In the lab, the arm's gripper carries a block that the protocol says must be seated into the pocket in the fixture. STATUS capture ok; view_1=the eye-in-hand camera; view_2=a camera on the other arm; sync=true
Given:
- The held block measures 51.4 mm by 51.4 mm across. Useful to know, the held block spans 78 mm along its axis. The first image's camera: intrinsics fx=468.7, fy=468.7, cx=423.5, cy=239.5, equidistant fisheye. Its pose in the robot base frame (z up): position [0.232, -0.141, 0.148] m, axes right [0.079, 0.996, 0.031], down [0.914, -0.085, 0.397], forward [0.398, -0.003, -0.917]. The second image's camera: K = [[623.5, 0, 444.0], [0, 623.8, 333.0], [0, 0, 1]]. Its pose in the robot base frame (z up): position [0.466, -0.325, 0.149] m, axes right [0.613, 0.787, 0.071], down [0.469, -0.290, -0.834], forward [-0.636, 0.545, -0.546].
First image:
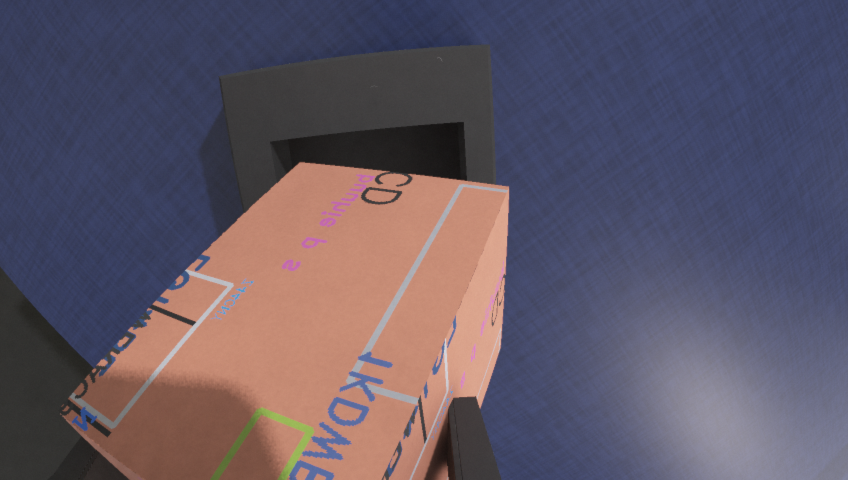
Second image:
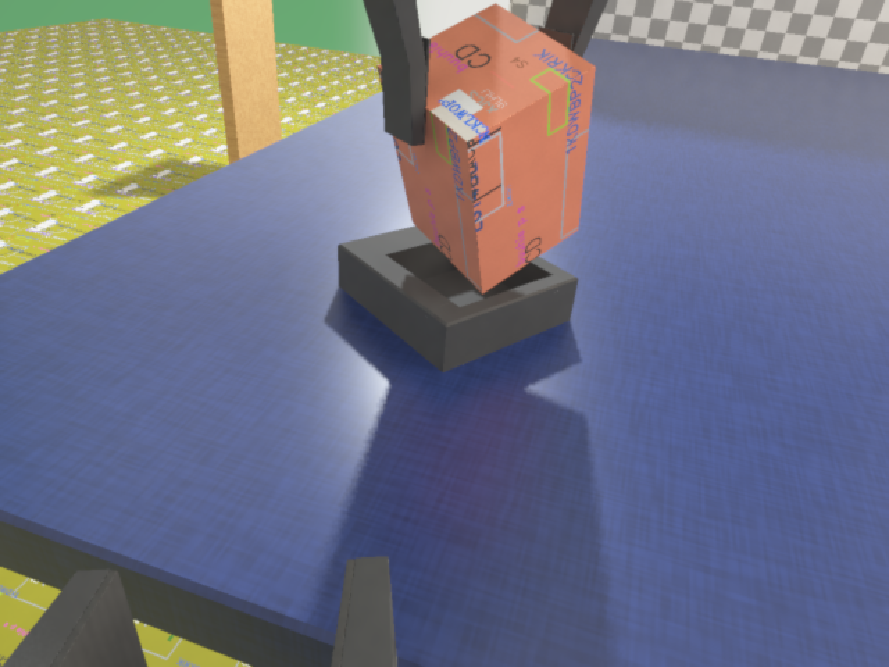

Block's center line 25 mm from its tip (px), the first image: (363, 330)
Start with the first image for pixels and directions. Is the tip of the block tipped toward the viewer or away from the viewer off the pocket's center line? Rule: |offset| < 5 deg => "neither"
Toward
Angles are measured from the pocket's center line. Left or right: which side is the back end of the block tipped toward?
Left
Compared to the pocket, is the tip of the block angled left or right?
Right.
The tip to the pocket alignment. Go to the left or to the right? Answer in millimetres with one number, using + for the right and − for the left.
-9
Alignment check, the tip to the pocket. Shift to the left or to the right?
Left
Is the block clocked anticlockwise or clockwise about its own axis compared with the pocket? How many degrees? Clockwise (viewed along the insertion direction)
Clockwise, 3 deg
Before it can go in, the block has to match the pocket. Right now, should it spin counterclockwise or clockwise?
counterclockwise
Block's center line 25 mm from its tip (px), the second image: (490, 184)
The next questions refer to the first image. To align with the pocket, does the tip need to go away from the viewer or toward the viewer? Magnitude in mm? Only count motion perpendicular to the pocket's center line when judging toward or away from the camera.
Toward, 2 mm
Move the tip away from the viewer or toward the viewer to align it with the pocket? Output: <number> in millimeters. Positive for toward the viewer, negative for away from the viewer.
2
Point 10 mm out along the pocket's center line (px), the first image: (373, 235)
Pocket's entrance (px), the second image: (468, 264)
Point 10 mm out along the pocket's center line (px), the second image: (470, 244)
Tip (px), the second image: (493, 226)
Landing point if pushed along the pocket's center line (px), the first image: (406, 232)
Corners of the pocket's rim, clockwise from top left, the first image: (269, 141), (463, 121), (472, 295), (302, 308)
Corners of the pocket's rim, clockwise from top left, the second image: (385, 254), (475, 230), (553, 274), (459, 307)
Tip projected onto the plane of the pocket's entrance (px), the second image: (488, 263)
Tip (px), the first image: (405, 260)
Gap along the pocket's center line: 18 mm
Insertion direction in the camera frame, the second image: [-0.07, 0.83, 0.55]
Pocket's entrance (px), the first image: (375, 222)
